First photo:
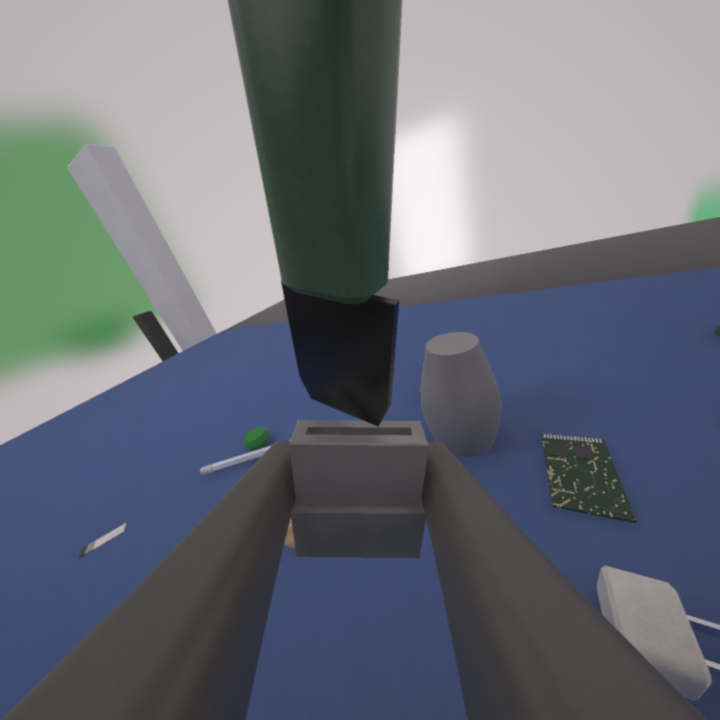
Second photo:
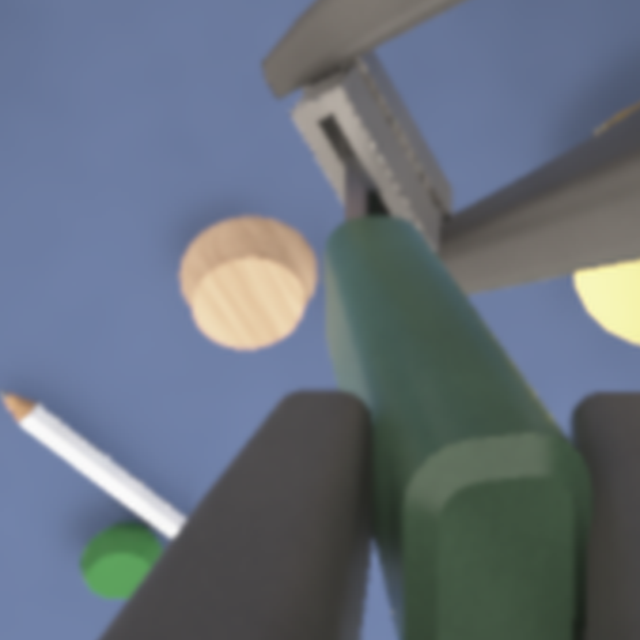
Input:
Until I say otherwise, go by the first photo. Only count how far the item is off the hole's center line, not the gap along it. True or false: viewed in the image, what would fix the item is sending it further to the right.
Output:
True
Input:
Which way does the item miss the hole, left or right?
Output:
left
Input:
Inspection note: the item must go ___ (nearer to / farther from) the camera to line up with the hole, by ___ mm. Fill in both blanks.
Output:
Nearer to, 6 mm
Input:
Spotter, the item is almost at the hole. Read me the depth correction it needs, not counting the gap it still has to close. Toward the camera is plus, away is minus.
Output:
+6 mm
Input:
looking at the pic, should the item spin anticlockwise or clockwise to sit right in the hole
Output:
anticlockwise
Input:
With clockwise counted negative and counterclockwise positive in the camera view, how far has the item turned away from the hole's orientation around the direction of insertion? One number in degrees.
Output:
-29°
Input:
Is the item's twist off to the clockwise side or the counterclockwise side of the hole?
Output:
clockwise
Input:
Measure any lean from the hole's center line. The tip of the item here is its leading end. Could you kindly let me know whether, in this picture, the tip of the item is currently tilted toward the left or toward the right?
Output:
The tip is tilted toward the right.
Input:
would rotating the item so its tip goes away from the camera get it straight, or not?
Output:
no
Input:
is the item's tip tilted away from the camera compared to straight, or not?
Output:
yes
